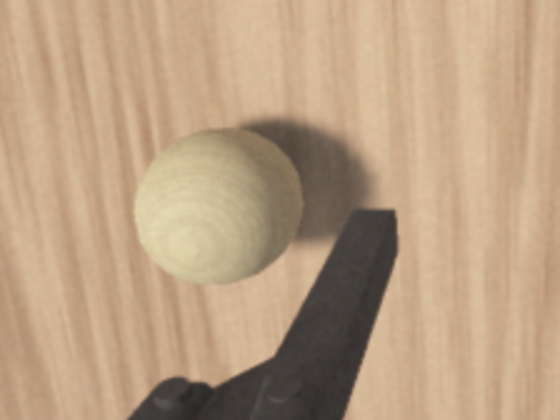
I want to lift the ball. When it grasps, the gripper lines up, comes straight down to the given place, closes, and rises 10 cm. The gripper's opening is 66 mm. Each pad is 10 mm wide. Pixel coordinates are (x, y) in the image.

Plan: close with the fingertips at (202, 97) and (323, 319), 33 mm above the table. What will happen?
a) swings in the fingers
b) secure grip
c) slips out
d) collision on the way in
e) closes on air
c
